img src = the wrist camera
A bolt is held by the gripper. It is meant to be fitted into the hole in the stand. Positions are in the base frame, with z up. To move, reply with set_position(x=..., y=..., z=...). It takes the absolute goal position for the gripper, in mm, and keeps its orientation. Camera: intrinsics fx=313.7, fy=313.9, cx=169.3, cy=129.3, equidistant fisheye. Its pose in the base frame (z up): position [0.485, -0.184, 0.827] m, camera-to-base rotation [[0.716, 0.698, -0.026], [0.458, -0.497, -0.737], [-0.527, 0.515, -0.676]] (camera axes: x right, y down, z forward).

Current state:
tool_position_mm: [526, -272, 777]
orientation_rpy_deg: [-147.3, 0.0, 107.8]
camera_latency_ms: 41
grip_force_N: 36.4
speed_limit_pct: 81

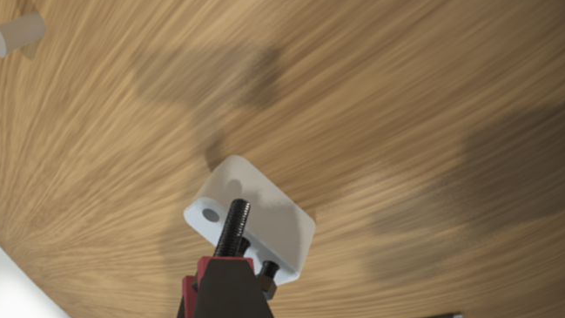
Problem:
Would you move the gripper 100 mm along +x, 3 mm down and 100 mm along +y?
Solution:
set_position(x=626, y=-172, z=774)
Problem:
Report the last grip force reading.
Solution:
36.4 N
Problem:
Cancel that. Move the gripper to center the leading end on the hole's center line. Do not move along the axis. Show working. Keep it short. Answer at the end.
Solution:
Now at [526, -272, 777]
Move by [0, -24, 0]
x: 526 + 0 = 526
y: -272 - 24 = -296
z: 777 + 0 = 777
Answer: set_position(x=526, y=-296, z=777)
